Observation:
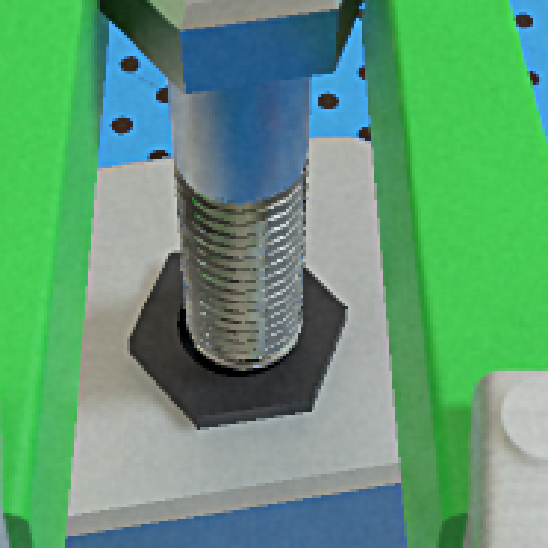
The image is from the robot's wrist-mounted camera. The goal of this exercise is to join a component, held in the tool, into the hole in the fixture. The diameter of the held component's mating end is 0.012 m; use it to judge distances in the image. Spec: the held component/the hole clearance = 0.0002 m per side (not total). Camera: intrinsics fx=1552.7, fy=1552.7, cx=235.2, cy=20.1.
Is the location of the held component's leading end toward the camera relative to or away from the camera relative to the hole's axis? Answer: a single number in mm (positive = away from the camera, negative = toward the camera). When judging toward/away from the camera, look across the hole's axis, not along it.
-1
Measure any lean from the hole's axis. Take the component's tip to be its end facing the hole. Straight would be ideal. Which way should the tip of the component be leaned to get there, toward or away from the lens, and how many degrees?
Toward the lens, 5°
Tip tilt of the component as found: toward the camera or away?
As found, the tip is tilted 5° away from the camera.
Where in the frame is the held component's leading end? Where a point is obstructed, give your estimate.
(244, 318)
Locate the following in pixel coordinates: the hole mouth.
(238, 323)
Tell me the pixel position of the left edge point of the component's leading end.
(186, 319)
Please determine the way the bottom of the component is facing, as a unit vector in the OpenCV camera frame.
[0.01, 0.63, 0.78]
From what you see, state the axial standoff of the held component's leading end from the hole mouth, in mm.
2 mm
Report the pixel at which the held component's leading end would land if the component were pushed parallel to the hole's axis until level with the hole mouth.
(244, 329)
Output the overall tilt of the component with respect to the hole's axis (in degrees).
5°
